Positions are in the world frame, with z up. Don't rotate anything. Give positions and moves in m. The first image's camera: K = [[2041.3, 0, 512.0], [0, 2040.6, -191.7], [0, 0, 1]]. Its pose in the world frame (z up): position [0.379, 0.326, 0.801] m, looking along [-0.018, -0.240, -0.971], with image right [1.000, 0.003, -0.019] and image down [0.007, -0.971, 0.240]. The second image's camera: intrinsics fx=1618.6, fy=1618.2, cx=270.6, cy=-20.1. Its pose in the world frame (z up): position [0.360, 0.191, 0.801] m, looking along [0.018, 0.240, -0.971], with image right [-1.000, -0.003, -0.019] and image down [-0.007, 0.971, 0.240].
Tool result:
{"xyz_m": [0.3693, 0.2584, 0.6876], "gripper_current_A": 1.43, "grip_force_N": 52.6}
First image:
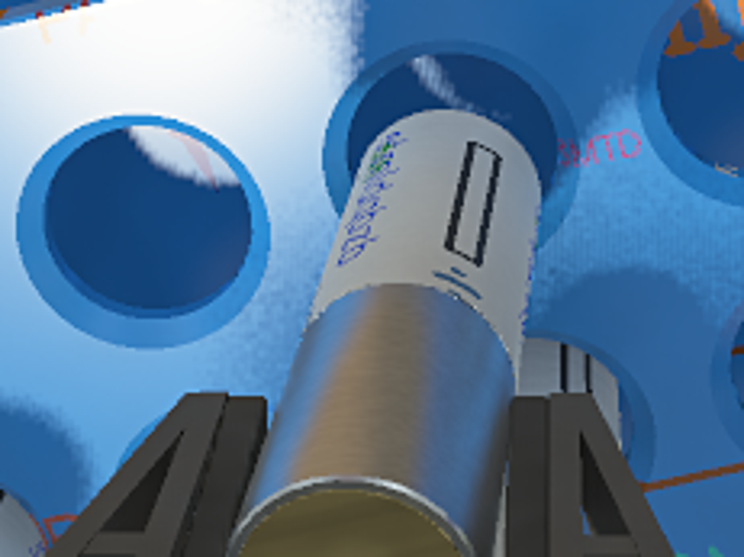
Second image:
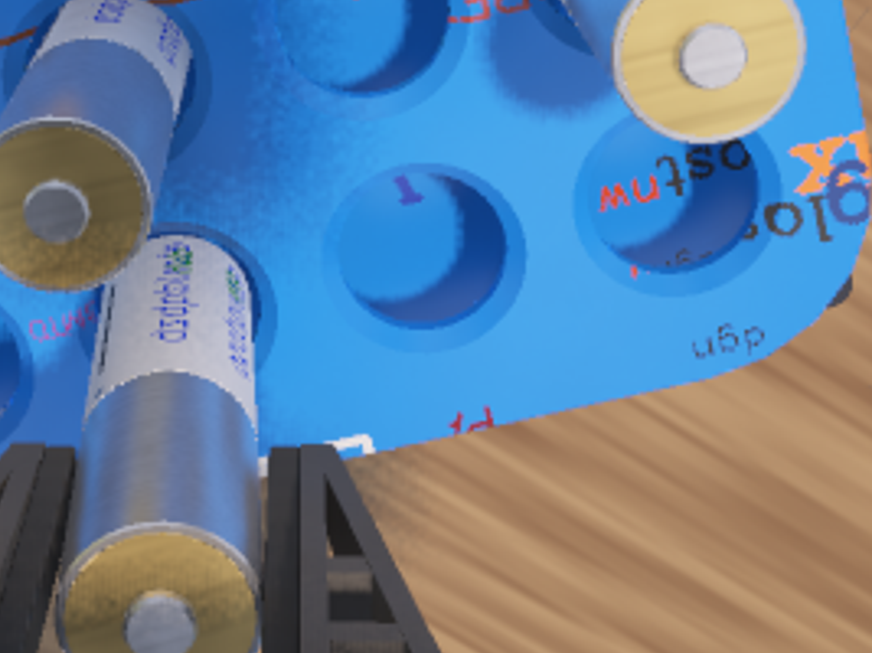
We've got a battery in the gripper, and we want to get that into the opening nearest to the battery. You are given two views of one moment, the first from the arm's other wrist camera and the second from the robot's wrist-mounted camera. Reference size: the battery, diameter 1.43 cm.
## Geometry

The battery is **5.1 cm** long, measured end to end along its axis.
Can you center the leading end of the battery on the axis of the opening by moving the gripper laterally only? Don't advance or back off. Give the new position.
[0.3694, 0.2605, 0.6876]
